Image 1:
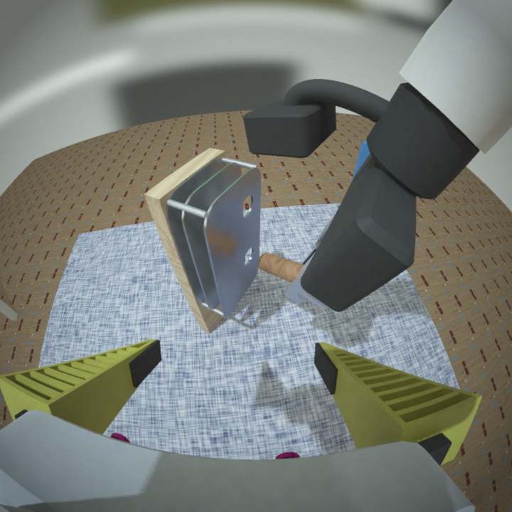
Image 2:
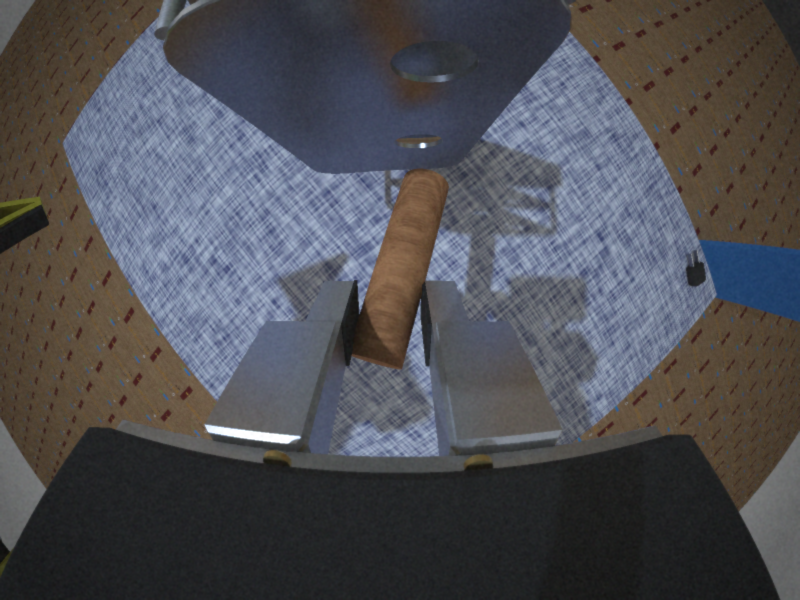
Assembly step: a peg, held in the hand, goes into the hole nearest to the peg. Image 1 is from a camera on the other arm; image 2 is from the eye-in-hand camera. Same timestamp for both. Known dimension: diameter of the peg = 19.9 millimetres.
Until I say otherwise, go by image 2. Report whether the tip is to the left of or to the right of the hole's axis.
Right
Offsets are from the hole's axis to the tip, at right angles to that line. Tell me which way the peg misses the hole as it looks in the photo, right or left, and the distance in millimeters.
Right, 2.2 millimeters
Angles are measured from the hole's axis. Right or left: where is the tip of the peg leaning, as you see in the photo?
right
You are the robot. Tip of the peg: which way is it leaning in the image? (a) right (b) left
a
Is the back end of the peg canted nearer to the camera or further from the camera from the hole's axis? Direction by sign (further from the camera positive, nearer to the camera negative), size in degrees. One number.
-28
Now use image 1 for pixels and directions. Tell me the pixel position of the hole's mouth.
(248, 256)
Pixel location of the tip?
(265, 261)
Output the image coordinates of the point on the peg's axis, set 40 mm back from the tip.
(292, 271)
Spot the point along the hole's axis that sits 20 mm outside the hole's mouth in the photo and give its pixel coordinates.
(265, 263)
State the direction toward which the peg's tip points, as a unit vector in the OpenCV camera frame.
[-0.61, -0.23, 0.76]
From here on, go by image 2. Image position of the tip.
(426, 183)
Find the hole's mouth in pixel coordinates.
(418, 141)
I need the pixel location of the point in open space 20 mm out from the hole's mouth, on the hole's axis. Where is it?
(421, 185)
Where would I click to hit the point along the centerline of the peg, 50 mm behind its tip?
(395, 289)
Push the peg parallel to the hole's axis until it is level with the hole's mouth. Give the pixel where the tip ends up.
(423, 141)
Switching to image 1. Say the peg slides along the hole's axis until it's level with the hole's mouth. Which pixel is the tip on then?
(249, 255)
